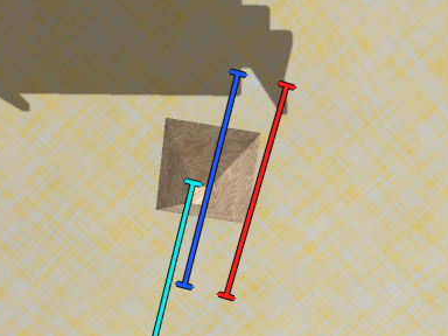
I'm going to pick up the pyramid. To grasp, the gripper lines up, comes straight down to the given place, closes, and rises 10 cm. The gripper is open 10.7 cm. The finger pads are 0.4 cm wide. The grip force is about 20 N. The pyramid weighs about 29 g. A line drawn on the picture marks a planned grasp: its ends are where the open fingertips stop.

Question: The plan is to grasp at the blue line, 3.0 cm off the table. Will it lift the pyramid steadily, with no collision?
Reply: Yes
